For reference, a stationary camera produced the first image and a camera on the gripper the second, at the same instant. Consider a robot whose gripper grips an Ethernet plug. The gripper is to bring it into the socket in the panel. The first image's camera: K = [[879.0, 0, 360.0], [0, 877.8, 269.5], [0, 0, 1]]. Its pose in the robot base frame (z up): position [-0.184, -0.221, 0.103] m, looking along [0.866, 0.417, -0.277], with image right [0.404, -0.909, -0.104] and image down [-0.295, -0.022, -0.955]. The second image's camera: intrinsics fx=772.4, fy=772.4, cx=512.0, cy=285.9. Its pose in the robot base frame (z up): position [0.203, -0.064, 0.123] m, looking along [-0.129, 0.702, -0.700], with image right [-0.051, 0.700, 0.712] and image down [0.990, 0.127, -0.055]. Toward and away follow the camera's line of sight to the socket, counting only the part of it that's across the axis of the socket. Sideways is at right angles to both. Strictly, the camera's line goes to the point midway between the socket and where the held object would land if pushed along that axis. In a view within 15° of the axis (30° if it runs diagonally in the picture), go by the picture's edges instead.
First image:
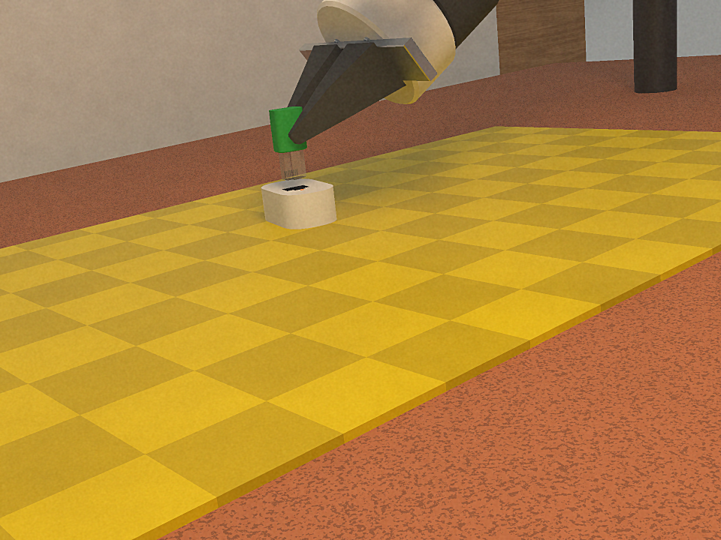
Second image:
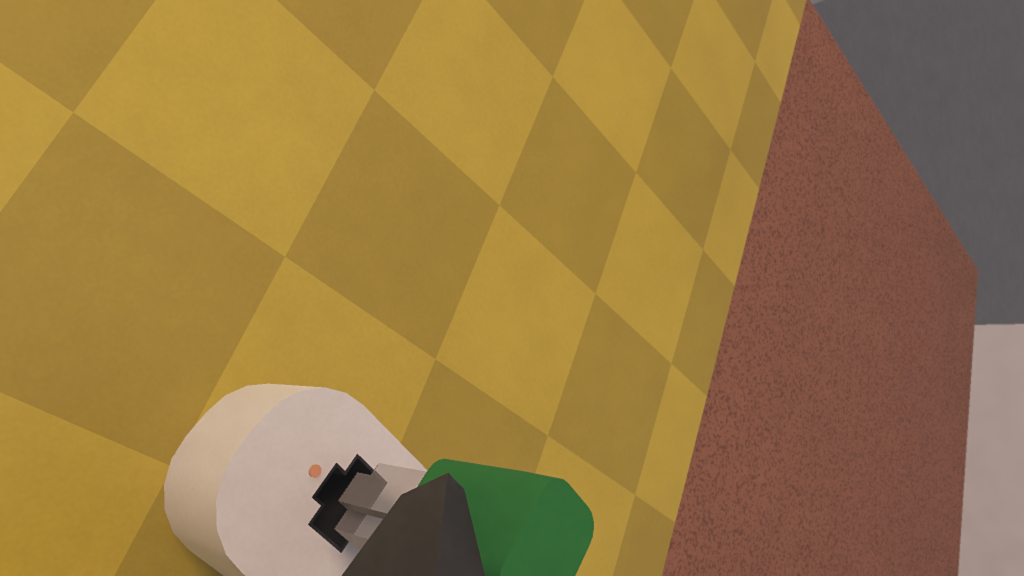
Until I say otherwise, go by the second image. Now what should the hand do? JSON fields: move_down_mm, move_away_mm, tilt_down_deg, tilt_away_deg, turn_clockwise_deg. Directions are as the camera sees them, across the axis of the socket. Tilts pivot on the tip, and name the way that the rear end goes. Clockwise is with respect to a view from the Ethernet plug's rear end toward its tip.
{"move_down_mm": 0.1, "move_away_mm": 0.0, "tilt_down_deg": 0, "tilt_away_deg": 0, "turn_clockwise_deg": 0}
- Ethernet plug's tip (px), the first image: [294, 178]
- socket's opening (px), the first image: [295, 188]
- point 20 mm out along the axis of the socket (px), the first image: [290, 151]
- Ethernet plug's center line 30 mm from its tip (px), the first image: [287, 121]
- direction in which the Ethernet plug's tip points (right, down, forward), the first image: [0.10, 0.96, 0.28]
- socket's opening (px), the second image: [349, 502]
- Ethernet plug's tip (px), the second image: [369, 507]
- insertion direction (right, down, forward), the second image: [-0.71, 0.05, 0.70]
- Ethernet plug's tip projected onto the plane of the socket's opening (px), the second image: [349, 502]
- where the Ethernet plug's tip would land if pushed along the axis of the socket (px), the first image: [295, 188]
